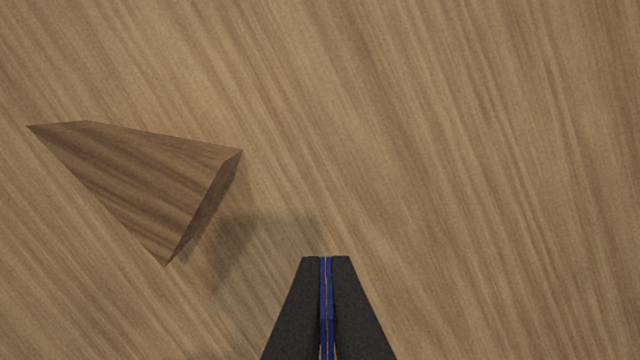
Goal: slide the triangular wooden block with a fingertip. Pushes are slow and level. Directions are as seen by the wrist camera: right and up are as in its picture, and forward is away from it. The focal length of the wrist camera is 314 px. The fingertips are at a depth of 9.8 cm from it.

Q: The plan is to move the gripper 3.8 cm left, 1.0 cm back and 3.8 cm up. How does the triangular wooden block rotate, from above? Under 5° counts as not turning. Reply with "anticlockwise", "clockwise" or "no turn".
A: anticlockwise
